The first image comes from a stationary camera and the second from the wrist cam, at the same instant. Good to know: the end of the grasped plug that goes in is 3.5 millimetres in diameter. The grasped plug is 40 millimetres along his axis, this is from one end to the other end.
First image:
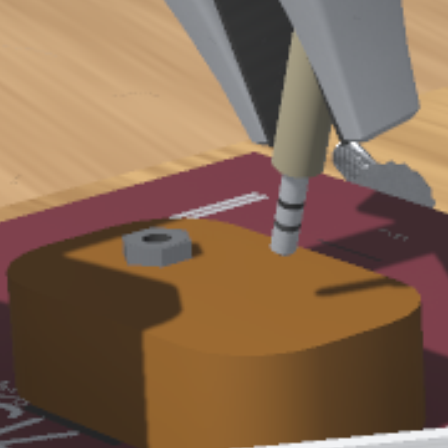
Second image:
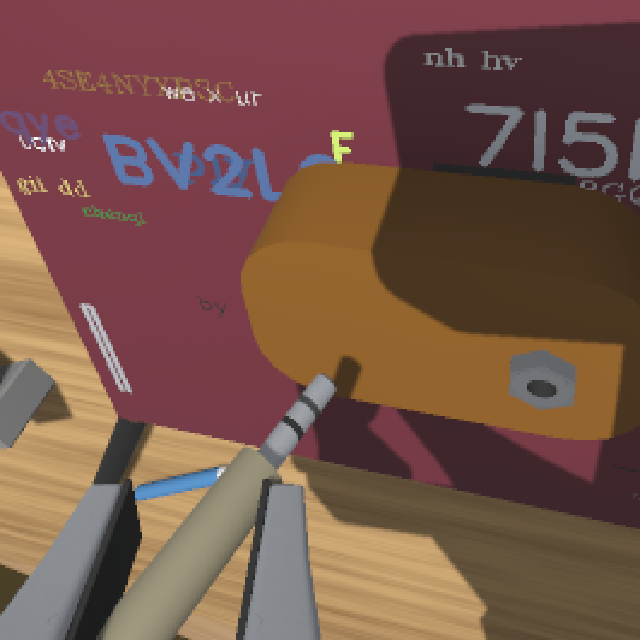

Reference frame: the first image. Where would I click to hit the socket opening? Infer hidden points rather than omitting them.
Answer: (156, 238)
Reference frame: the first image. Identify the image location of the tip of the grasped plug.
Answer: (282, 250)
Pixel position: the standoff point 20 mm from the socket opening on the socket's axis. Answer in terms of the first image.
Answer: (147, 99)
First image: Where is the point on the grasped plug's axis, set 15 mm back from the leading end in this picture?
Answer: (299, 157)
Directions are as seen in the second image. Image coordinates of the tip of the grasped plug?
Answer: (328, 380)
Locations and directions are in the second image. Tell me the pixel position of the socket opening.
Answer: (541, 388)
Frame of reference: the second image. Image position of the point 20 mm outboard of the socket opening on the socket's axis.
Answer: (535, 550)
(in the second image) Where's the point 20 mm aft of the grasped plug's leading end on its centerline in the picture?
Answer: (228, 511)
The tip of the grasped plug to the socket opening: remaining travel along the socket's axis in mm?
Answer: 5 mm
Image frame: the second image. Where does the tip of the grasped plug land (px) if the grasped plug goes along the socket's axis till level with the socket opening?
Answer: (338, 348)
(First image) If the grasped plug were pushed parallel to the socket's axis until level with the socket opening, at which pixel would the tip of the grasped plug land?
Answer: (285, 288)
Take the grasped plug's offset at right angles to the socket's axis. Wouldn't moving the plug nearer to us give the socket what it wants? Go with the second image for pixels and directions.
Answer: Yes
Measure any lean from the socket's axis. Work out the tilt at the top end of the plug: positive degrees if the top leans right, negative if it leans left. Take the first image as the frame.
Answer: +10.3°
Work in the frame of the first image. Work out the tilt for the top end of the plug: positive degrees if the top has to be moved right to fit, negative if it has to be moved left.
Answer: -10.3°
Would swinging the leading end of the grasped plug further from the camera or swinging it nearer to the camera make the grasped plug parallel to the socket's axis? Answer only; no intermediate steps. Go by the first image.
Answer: nearer
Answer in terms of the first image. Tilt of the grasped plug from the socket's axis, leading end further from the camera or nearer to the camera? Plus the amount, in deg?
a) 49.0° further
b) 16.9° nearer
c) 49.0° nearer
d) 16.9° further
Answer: d
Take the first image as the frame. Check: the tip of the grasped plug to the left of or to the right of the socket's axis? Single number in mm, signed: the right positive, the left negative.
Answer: 17
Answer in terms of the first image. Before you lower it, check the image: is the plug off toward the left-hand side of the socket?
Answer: No
